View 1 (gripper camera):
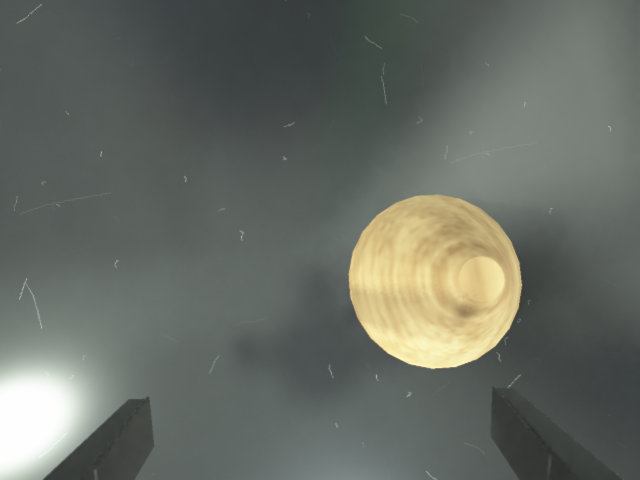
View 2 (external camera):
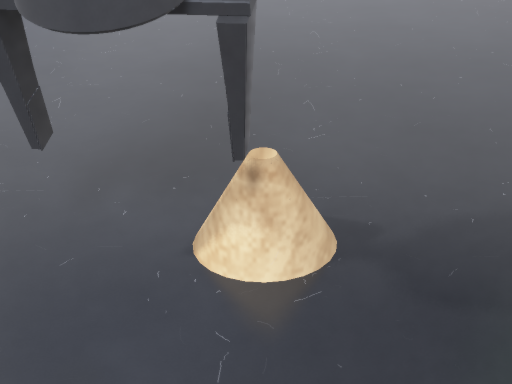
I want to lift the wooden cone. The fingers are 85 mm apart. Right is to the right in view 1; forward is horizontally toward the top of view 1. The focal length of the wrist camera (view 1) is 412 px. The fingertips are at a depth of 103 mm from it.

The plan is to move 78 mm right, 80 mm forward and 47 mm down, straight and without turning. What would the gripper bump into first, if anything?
Nothing

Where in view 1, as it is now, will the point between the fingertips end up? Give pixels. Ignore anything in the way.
(524, 159)

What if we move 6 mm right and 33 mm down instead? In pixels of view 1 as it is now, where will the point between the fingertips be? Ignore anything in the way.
(339, 383)

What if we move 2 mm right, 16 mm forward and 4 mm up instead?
(330, 355)

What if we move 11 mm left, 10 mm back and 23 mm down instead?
(284, 426)

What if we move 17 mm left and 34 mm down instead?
(270, 383)

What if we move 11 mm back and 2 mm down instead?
(322, 458)

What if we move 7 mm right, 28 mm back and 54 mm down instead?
(339, 447)
